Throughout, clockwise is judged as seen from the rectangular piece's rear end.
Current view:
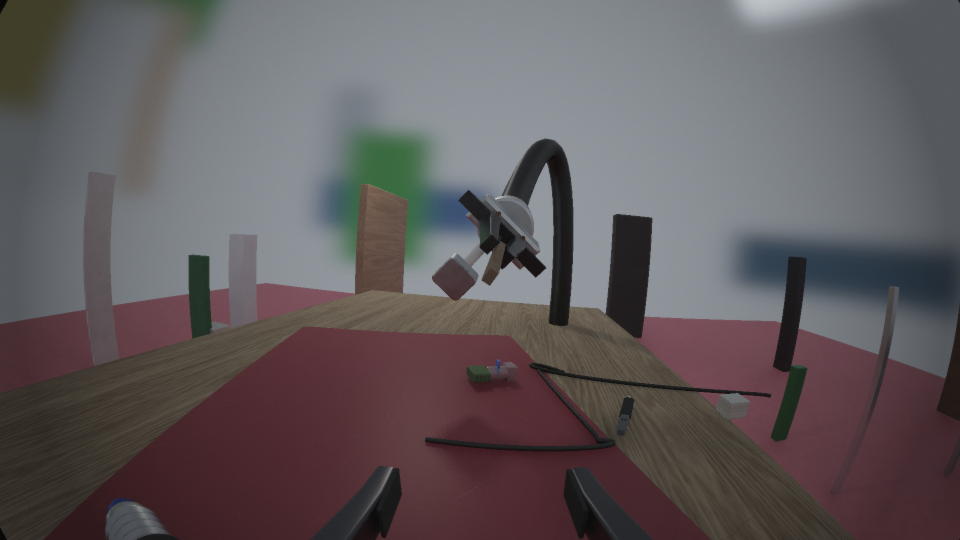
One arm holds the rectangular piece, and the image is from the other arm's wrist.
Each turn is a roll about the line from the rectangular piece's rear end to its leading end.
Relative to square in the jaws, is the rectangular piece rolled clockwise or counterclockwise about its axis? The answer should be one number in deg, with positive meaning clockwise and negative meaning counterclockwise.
11
